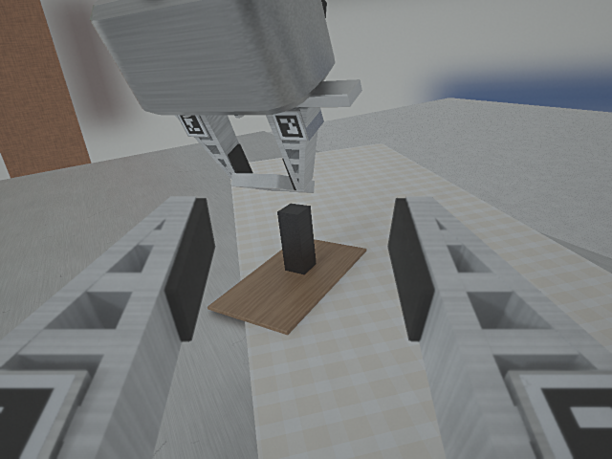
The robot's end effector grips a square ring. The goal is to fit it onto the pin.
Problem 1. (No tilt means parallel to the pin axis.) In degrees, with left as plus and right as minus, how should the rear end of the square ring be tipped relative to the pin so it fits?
+12°
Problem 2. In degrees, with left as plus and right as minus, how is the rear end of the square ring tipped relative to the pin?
-12°
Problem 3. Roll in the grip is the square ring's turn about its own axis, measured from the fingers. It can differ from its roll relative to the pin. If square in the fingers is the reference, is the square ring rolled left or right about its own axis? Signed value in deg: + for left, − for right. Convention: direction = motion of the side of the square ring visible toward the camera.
5
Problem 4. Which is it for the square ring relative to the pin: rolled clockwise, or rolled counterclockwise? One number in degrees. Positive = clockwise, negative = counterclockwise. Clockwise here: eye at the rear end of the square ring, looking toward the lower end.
4
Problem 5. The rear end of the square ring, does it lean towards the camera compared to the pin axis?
No
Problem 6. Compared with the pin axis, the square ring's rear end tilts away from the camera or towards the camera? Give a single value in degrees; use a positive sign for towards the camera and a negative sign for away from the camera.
-21
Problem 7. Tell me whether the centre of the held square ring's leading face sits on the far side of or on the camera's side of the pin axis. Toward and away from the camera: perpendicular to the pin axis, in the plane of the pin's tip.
Camera's side
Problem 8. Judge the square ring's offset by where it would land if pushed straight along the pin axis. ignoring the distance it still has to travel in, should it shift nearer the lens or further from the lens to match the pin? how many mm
further from the lens, 16 mm
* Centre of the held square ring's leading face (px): [273, 189]
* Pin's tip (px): [294, 208]
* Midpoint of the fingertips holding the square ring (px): [272, 181]
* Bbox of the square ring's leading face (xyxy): [229, 186, 314, 193]
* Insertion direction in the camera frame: [0.10, 0.91, 0.41]
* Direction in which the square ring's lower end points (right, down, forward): [-0.08, 1.00, 0.05]
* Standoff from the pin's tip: 20 mm
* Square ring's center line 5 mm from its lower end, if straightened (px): [272, 181]
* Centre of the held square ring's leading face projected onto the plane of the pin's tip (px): [277, 220]
